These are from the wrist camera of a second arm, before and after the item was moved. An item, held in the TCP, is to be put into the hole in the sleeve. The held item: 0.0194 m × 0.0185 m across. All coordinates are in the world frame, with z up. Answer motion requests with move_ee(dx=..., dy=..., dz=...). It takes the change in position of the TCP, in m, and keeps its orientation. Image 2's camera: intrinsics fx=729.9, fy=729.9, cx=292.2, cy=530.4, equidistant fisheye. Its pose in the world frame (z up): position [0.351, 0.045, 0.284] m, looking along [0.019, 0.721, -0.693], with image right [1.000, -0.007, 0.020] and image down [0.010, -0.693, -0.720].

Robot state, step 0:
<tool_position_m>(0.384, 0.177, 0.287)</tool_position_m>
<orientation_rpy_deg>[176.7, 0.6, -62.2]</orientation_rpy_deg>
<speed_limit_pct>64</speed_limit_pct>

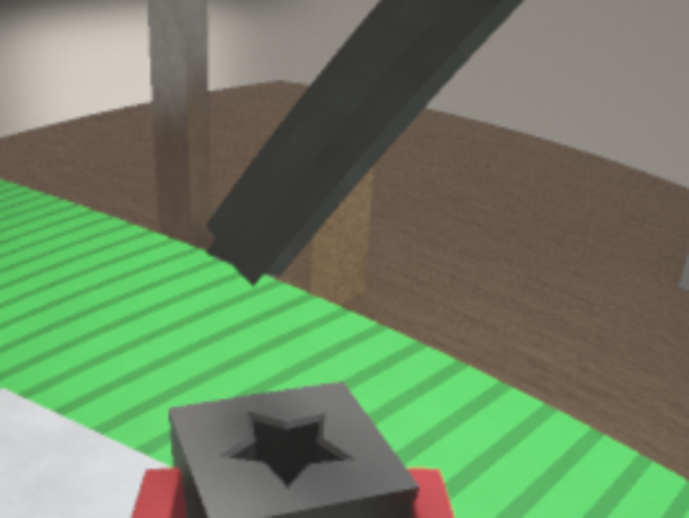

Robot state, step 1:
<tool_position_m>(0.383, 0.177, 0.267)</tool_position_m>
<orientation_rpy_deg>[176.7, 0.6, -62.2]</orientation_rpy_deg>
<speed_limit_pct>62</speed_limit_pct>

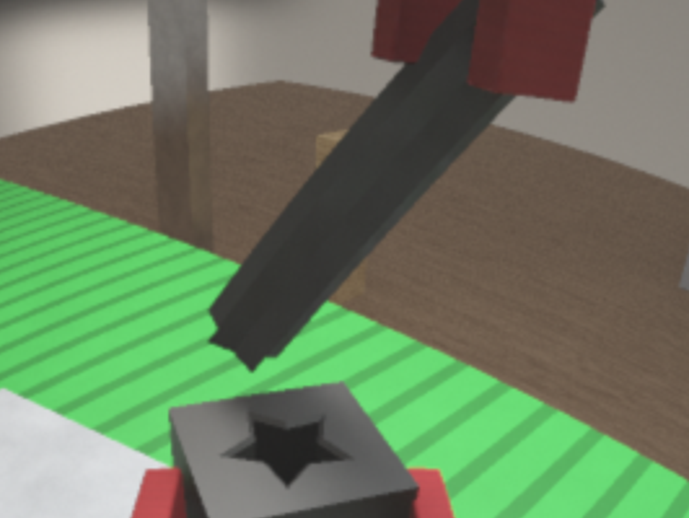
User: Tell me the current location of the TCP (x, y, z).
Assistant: (0.383, 0.177, 0.267)
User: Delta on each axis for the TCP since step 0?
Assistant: (-0.001, 0.000, -0.020)
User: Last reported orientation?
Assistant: [176.7, 0.6, -62.2]
